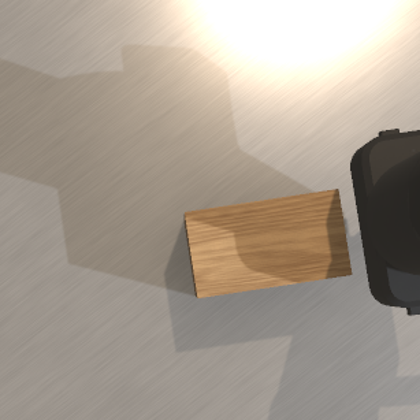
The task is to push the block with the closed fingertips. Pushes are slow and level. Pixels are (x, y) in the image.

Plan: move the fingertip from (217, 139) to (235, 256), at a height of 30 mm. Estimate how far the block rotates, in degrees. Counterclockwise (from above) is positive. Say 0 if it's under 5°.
43
